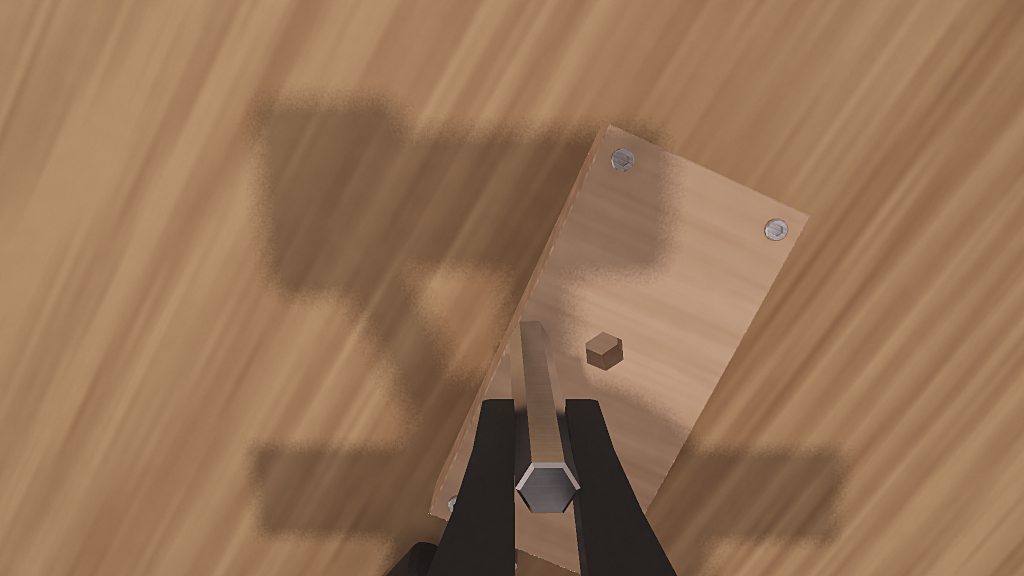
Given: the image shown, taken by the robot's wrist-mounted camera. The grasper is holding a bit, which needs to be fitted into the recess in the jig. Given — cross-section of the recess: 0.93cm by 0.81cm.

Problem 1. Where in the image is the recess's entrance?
[604, 351]
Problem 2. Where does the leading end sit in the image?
[529, 337]
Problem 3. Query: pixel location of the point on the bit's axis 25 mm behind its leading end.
[534, 380]
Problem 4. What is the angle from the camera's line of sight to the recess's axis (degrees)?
20
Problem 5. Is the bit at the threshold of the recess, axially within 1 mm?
yes
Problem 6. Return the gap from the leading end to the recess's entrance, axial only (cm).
0.0
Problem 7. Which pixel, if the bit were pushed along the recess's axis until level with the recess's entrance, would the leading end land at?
[529, 336]
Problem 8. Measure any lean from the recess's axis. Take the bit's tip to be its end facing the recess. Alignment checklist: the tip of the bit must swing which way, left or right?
right
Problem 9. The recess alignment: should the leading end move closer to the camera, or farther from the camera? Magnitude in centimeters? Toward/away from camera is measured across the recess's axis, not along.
0.6 cm farther
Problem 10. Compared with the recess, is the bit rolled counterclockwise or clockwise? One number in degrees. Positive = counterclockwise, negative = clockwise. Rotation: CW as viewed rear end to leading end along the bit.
24
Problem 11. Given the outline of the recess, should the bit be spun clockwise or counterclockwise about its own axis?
clockwise
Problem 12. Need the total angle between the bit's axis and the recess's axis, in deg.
3
